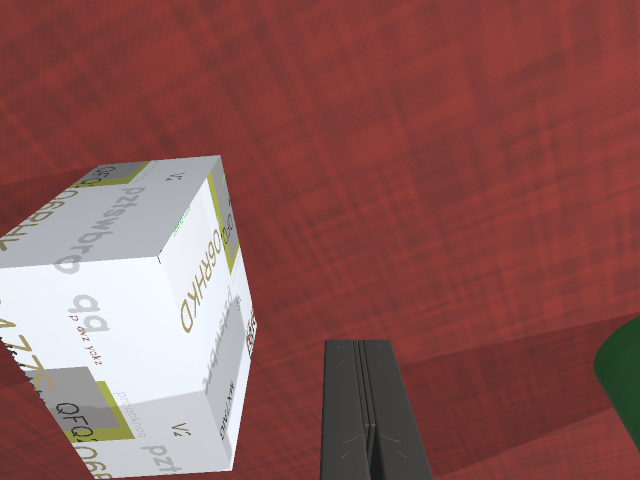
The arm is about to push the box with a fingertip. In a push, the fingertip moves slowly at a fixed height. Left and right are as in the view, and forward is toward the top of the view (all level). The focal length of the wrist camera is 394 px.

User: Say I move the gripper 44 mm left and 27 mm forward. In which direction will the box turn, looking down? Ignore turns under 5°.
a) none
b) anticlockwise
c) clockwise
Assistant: b

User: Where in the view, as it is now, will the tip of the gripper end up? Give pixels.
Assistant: [138, 270]
